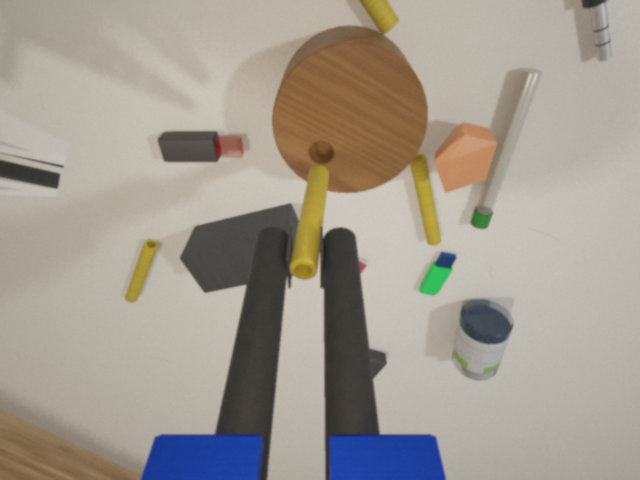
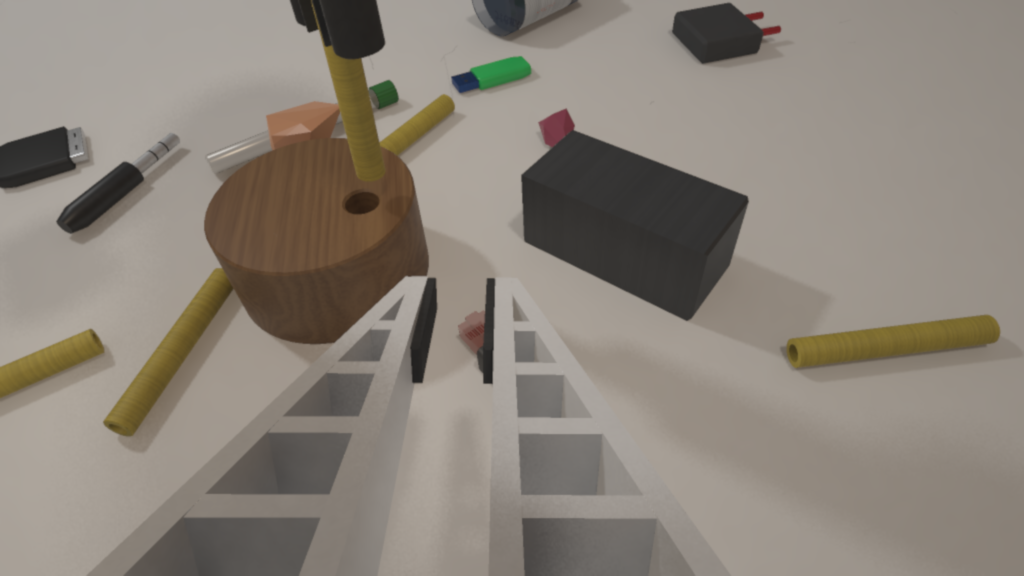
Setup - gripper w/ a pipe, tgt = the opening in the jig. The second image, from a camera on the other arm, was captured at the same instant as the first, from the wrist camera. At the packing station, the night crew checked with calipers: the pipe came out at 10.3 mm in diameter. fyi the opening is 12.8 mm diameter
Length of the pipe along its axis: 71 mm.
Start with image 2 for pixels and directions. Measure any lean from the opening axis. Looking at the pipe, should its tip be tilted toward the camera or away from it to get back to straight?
toward

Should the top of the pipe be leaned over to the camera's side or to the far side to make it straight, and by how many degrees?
To the far side, 3 degrees.

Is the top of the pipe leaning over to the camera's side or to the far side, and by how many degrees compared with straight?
To the camera's side, 3 degrees.

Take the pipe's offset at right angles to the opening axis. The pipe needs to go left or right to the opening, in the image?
Left

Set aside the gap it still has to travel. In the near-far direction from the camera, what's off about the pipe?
It's too far from the camera.

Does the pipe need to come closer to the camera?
Yes.

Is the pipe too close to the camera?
No.
